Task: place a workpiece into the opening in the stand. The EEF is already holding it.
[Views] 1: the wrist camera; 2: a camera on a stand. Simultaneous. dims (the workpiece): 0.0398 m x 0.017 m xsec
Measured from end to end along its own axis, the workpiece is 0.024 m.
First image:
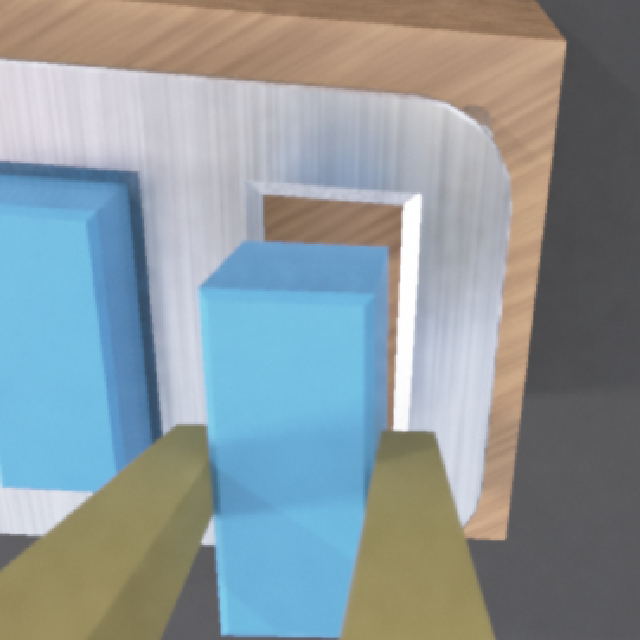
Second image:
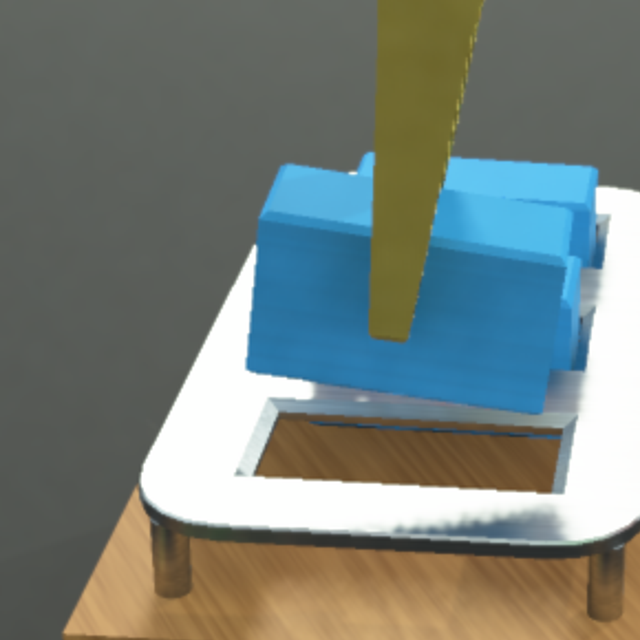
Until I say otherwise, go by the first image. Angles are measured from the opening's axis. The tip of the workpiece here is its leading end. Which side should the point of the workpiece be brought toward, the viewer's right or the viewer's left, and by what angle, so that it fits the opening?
The viewer's left, 2°

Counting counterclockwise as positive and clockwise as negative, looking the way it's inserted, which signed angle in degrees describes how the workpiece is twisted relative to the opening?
2°

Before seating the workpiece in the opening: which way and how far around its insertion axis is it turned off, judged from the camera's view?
counterclockwise 2°

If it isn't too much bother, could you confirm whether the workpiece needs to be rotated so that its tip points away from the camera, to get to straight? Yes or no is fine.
No

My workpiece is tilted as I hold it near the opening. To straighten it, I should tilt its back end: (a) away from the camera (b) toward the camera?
a

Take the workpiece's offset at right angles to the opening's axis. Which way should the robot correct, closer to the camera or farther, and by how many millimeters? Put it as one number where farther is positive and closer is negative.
-1.3 mm
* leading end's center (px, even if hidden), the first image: (320, 398)
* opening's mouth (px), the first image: (331, 348)
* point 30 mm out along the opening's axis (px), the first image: (301, 462)
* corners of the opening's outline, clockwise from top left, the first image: (260, 196), (404, 208), (391, 477), (268, 470)
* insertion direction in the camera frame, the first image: [-0.03, -0.50, 0.87]
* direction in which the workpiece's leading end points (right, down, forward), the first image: [-0.03, -0.39, 0.92]
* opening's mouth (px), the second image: (411, 444)
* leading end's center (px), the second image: (401, 367)
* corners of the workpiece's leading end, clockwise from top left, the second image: (271, 321), (541, 362), (534, 415), (252, 374)
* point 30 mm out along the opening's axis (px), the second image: (410, 252)
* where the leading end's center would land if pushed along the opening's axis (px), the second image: (402, 443)
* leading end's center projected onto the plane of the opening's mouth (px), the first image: (331, 357)
